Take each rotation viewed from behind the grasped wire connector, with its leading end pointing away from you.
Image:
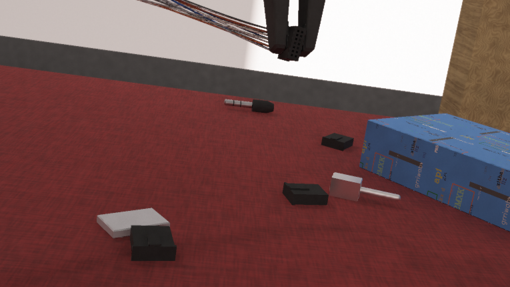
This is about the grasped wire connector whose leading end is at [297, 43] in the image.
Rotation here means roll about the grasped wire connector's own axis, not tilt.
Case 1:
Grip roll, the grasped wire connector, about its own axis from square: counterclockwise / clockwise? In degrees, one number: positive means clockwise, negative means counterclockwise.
-8

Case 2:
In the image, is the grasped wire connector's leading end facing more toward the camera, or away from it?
toward

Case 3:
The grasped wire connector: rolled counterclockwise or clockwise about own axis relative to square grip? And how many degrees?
counterclockwise, 8°
